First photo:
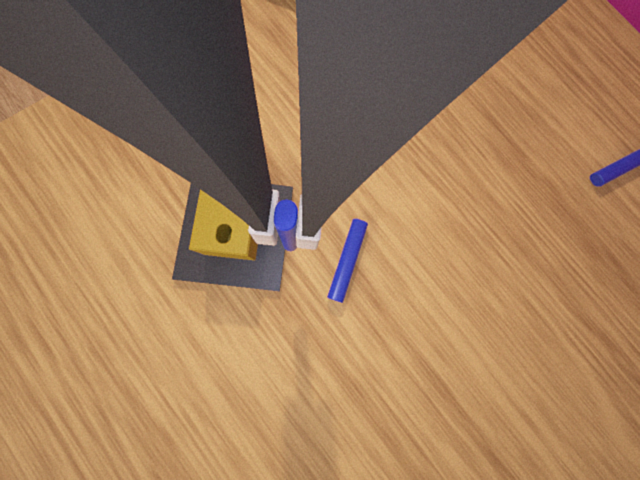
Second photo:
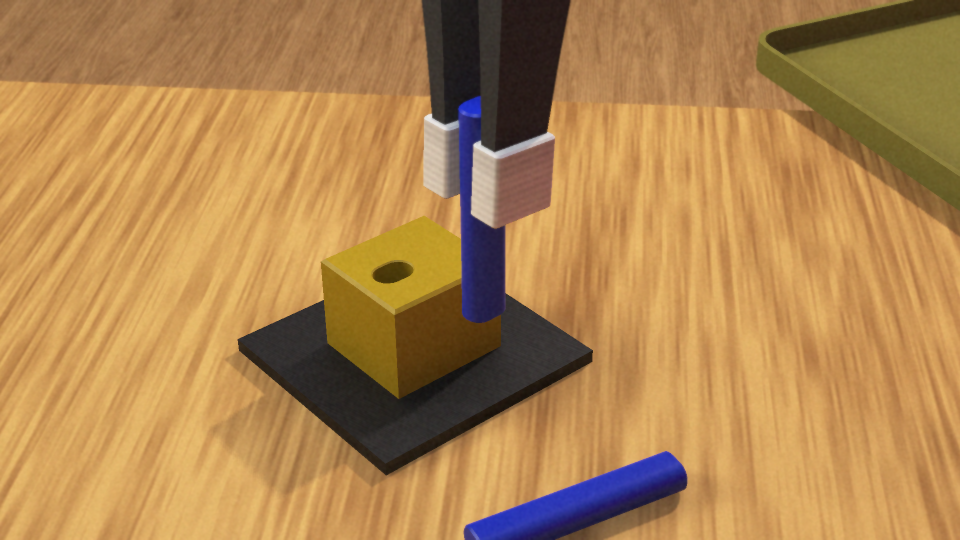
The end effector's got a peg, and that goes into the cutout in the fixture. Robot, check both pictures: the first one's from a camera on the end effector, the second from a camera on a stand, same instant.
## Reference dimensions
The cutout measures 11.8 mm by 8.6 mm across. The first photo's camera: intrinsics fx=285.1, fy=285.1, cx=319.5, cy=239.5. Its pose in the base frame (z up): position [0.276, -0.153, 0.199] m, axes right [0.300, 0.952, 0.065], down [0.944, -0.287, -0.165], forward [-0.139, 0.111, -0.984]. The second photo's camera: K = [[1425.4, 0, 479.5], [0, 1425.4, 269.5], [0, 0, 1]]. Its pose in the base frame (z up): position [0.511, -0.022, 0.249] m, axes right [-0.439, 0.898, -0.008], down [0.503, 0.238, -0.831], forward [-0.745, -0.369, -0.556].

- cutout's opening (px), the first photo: [223, 233]
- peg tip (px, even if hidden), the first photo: [291, 241]
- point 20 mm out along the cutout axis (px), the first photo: [213, 226]
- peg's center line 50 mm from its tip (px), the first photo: [286, 220]
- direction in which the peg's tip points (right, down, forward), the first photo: [-0.07, 0.17, 0.98]
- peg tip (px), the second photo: [483, 311]
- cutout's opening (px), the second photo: [392, 271]
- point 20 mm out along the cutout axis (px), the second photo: [389, 208]
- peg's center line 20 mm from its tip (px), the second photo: [483, 244]
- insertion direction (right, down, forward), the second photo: [0.01, 0.83, 0.56]
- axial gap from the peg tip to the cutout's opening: 8.4 mm
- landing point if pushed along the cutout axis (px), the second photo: [484, 338]
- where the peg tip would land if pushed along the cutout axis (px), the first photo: [291, 243]
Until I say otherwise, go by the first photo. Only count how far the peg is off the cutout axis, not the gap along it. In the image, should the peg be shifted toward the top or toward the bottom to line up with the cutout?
Toward the top
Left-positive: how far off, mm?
-39.3 mm
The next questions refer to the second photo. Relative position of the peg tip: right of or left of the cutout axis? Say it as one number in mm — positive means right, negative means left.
23.4
